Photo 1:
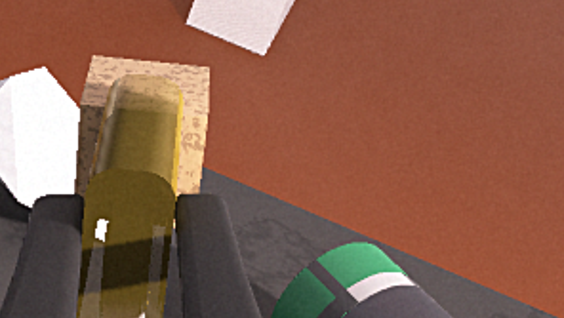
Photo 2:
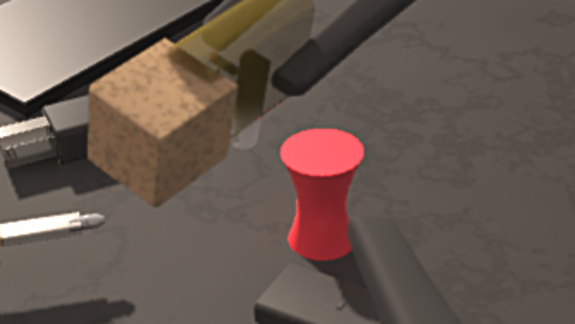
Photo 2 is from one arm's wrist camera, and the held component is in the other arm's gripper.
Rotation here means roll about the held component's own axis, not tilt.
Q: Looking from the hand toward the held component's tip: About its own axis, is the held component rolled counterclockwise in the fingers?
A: no
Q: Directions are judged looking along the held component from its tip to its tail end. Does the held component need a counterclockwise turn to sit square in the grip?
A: no
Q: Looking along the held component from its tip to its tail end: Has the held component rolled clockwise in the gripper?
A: no
